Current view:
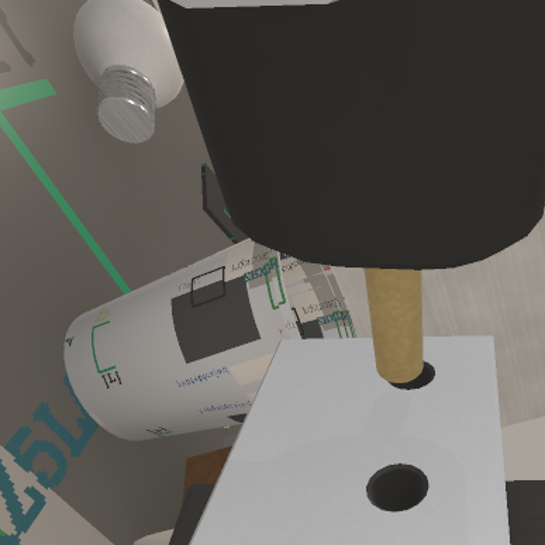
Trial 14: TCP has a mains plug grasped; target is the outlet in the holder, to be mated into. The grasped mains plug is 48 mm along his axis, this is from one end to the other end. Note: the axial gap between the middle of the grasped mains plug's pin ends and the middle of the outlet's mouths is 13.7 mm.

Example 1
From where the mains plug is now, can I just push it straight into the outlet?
No. Tilt the mains plug's back end 2° to the left and 10° away from the viewer, pivoting on its tip. Shift the mains plug 1.8 mm to the left and 3.7 mm toward the viewer. Then slide it straight in.
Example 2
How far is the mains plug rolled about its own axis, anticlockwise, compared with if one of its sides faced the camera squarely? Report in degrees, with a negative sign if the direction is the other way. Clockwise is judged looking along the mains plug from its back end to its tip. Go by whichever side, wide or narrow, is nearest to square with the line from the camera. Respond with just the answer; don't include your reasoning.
-6
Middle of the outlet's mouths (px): (404, 423)
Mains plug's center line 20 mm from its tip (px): (398, 88)
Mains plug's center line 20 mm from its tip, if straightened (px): (385, 75)
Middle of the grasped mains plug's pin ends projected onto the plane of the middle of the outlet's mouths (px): (417, 401)
